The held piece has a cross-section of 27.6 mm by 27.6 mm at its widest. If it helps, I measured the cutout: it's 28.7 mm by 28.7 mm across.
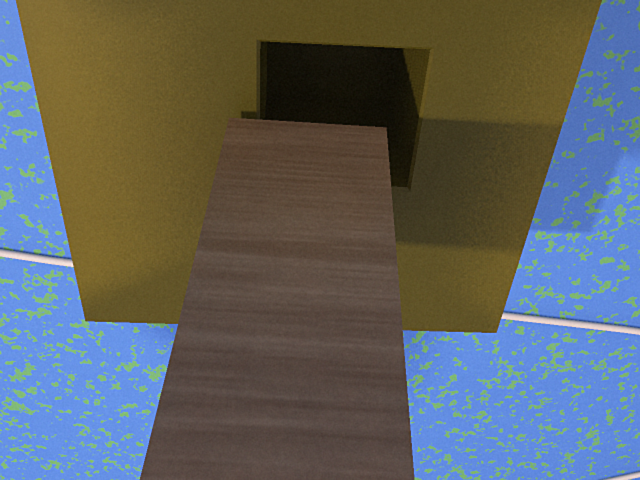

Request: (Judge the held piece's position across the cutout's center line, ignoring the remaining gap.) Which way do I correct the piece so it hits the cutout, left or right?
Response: right
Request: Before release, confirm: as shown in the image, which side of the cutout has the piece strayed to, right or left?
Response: Left
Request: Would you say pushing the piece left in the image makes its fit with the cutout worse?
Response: Yes
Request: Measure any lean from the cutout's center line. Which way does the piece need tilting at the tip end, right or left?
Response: Left
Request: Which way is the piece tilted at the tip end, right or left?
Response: Right
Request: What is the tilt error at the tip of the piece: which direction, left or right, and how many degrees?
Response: Right, 3°
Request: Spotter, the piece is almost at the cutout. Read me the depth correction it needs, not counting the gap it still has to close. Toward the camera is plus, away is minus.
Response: +12 mm
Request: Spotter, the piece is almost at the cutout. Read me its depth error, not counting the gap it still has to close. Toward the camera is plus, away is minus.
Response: -12 mm
